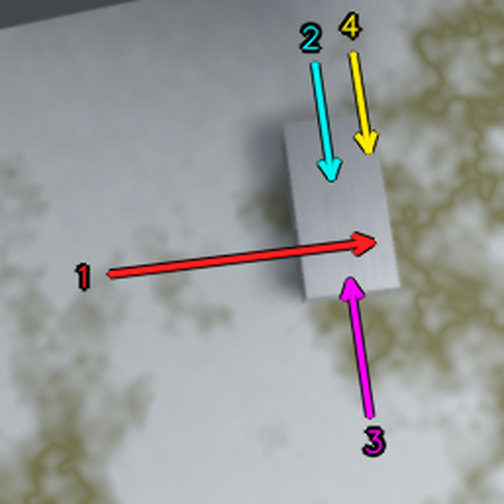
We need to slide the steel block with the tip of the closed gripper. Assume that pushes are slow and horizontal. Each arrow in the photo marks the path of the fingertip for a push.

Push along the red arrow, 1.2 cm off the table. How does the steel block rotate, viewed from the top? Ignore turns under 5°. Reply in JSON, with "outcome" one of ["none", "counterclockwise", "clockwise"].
{"outcome": "counterclockwise"}
